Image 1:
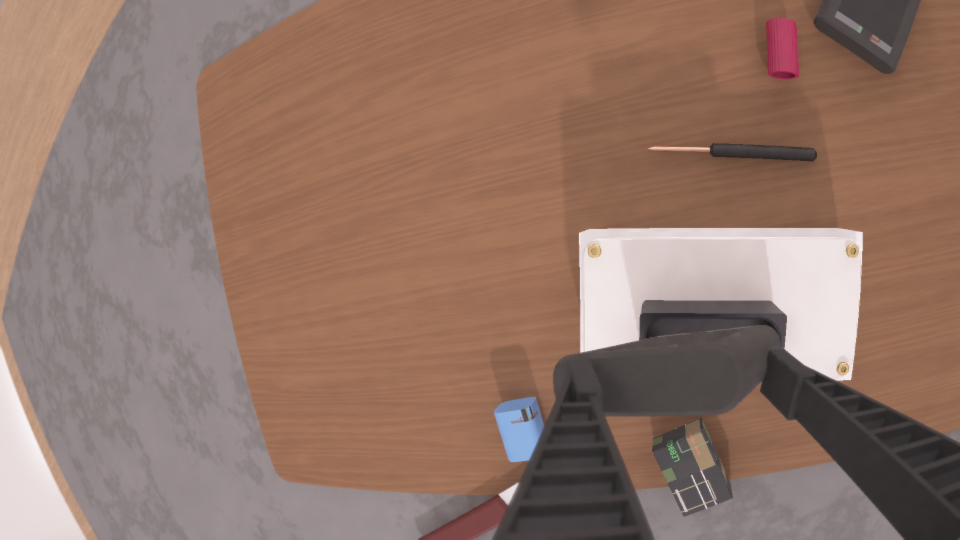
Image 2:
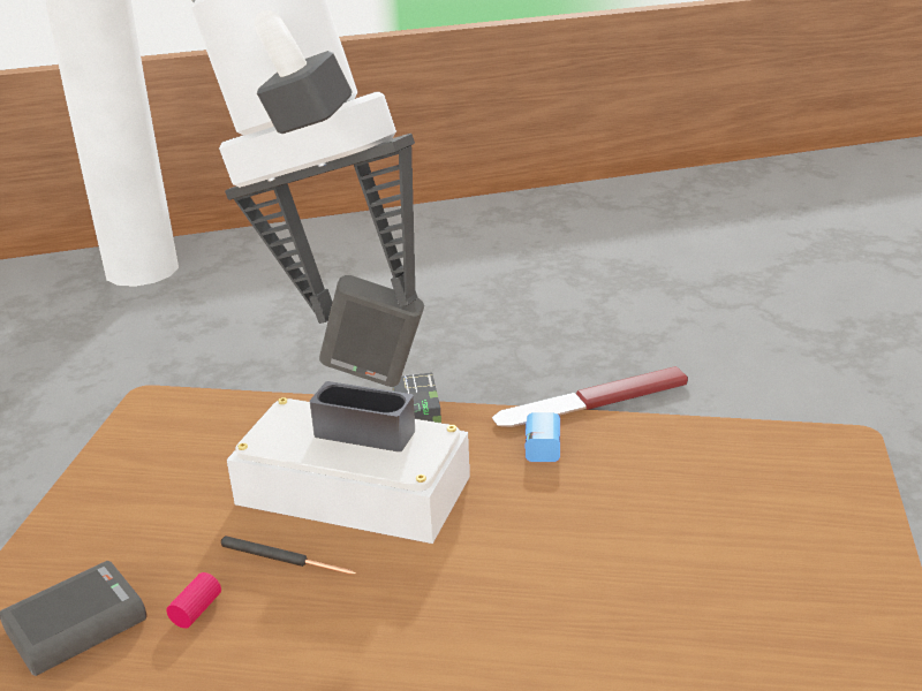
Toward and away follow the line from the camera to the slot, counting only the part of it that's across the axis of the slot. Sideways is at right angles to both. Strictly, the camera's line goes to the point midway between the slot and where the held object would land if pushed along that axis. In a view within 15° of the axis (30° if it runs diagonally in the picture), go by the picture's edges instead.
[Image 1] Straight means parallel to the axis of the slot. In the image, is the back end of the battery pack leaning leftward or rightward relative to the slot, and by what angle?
Leftward, 17°
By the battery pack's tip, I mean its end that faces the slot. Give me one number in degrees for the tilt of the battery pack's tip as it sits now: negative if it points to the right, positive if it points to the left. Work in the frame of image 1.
-17°
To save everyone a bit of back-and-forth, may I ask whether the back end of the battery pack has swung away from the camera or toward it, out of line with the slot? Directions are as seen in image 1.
Toward
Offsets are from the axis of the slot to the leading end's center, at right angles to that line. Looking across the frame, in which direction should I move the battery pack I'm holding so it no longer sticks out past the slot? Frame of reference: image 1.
To the right.
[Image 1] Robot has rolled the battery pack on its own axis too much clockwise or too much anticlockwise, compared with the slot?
anticlockwise
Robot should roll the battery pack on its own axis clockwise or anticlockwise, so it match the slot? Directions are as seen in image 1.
clockwise
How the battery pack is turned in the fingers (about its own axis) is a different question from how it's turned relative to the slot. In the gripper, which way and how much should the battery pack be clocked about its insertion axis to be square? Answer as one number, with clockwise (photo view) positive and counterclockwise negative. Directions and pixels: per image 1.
7°
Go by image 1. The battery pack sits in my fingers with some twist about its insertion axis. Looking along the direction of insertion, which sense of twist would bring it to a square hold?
Clockwise
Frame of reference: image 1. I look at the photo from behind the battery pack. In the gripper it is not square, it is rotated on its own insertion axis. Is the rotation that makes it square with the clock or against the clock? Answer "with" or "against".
with
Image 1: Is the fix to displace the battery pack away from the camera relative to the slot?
Yes
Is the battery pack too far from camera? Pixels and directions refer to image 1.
No
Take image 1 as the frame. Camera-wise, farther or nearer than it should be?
Nearer
